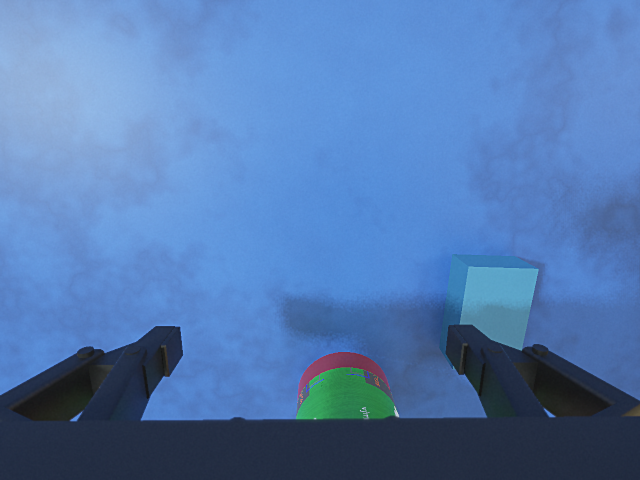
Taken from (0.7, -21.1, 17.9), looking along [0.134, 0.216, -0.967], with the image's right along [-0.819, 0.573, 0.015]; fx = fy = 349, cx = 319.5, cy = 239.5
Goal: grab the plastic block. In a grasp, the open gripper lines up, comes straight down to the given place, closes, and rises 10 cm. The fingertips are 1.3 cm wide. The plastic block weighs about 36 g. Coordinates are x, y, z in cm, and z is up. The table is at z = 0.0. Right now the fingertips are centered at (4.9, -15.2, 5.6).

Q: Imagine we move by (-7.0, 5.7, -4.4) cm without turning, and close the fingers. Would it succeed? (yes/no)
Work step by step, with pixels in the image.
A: Open fingertips: (389, 305) and (586, 305)
Their height above the table: 1.3 cm
Way in: clear.
The fingers overlap it by 0.8 cm from their tips.
Width at the pads: 3.4 cm
Once gripped, the pads press on it head-on.
Weight: about 36 g
Center of mass: (484, 311), 0.5 cm horizontally from the middle of where it's gripped
The pads can hold that.
Answer: yes
